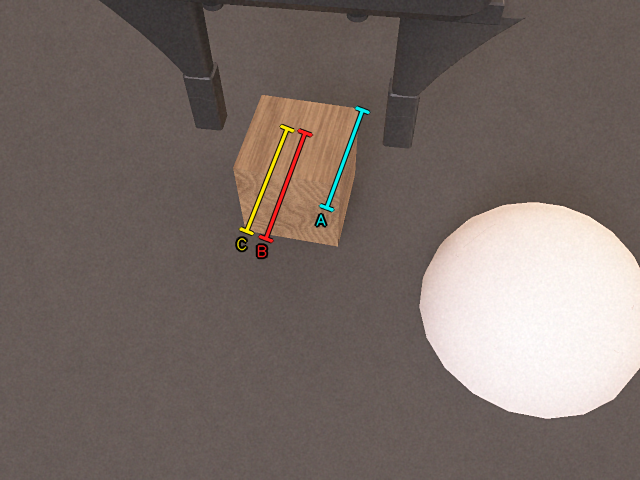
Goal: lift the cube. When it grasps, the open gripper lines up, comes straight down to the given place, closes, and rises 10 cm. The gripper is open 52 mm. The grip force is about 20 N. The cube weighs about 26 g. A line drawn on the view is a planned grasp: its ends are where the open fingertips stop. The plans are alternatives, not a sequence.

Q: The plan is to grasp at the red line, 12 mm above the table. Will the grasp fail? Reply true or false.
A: false

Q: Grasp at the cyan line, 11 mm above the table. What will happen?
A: A finger hits the cube on the way in.
